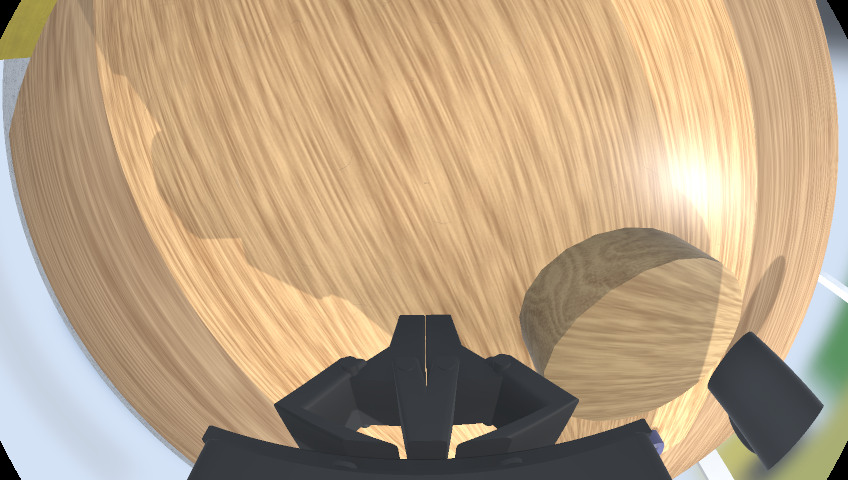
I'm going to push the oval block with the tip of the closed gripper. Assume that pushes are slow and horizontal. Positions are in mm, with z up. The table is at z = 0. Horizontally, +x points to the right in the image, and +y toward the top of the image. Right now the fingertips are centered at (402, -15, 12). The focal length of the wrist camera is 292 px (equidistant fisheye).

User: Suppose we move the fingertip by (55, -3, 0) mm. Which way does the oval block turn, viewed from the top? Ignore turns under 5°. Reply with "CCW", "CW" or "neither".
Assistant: neither

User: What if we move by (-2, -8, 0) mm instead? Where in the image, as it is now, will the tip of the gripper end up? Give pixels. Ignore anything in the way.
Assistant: (418, 355)
